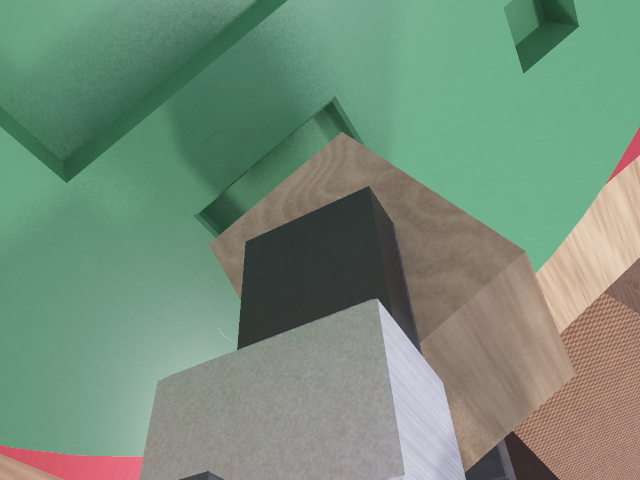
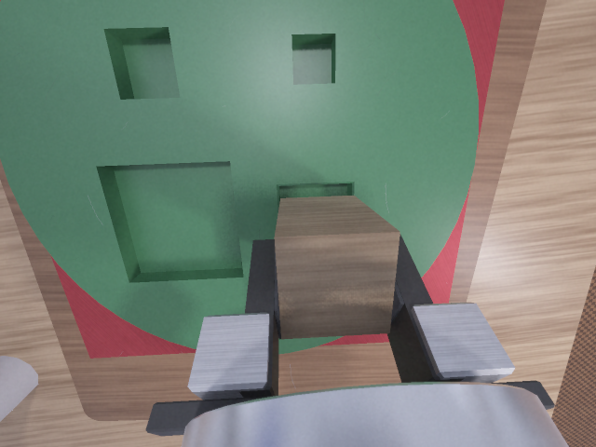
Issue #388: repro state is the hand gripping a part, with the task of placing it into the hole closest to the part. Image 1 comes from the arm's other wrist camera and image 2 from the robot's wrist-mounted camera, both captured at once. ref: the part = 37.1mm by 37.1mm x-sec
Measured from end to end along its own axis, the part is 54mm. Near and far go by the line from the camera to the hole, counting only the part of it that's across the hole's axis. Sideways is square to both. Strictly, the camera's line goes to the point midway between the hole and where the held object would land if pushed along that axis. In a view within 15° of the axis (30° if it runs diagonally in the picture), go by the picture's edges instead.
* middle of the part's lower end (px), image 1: (318, 240)
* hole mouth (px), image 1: (310, 214)
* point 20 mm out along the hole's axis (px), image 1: (348, 252)
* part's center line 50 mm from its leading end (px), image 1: (450, 383)
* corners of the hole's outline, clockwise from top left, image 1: (199, 215), (333, 102), (402, 214), (291, 308)
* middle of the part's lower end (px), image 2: (317, 231)
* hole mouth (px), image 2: (316, 220)
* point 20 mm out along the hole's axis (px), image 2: (320, 232)
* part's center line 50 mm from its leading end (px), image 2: (334, 282)
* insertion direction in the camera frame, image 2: [-0.03, -0.31, 0.95]
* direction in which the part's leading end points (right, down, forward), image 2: [-0.03, -0.31, 0.95]
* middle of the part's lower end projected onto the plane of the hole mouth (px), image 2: (315, 225)
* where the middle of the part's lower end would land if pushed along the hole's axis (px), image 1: (301, 222)

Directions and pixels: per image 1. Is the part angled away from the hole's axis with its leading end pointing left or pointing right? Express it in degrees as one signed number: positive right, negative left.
0

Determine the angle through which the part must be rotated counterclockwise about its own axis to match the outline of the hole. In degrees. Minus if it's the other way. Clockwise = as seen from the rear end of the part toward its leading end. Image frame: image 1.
0

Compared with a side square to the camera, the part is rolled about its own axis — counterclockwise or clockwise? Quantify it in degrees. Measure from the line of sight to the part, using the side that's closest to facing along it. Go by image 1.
clockwise, 3°

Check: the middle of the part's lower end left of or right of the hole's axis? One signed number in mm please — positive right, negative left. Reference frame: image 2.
-1
